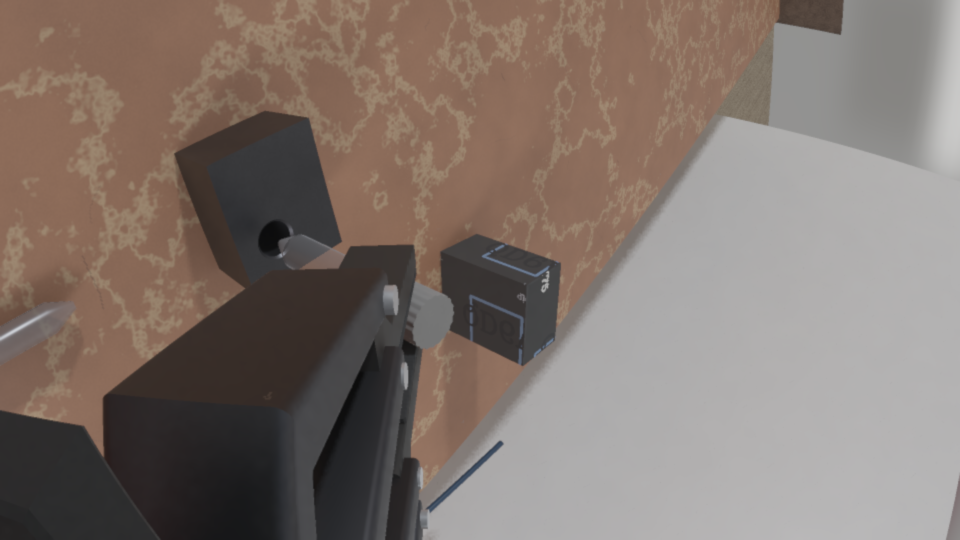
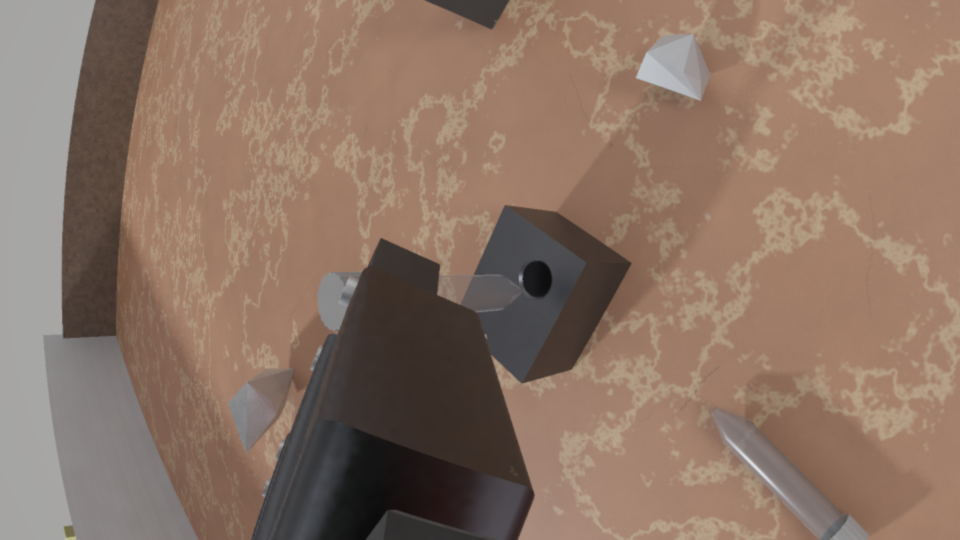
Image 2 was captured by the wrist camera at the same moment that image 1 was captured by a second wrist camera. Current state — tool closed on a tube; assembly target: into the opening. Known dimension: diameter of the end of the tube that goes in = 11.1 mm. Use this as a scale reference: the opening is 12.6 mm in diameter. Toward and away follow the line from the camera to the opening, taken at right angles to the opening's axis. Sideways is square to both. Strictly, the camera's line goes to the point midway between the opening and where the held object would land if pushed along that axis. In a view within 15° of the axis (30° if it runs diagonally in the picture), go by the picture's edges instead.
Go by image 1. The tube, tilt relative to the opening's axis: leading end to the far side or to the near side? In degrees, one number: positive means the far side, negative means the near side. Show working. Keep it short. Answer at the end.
Leading end at (281, 243)
50 mm back along its center line: (380, 295)
If it were straight, that would be at (380, 295)
The difference has a component of 0.0 px to the near side
At about 2.67 px/mm, that's 0.0 / 2.67 = 0.0 mm
Its tail end leans asin(0.0 / 50) = 0° that way
Final answer: 0
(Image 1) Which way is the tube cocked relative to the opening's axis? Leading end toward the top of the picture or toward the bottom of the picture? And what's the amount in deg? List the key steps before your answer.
Leading end at (281, 243)
50 mm back along its center line: (380, 295)
If it were straight, that would be at (380, 295)
The difference has a component of 0.0 px toward the top of the picture
At about 3.89 px/mm, that's 0.0 / 3.89 = 0.0 mm
Its tail end leans asin(0.0 / 50) = 0° that way
Final answer: 0°
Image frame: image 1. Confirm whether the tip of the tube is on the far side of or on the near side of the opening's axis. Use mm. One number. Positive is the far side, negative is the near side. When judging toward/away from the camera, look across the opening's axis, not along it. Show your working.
Image 1: leading end at (281, 243), opening at (275, 239)
Image 2: leading end at (518, 291), opening at (535, 279)
Let g be the gap along the axis, d the offset away from image 1's camera, and s the offset downward in image 1
s ≈ 0.2 mm
In image 1 it looks 2.3 mm out along the axis: 0.56 g + 0.83 d = 2.3
In image 2 it looks 3.7 mm across the axis (down is positive): -1.0 d - 0.05 s = 3.7
Solving: g = 9.6 mm, d = -3.7 mm
Final answer: -3.7
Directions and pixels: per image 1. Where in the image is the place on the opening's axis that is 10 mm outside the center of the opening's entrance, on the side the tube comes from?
(290, 247)
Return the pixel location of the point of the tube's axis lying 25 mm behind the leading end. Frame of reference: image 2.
(464, 294)
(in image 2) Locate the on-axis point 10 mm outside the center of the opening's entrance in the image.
(516, 279)
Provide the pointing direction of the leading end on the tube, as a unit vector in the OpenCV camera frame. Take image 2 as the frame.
[0.68, -0.01, 0.73]
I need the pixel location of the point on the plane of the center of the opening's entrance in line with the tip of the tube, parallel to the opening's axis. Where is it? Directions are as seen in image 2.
(536, 289)
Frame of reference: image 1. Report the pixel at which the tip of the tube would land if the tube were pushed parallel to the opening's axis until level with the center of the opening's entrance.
(267, 235)
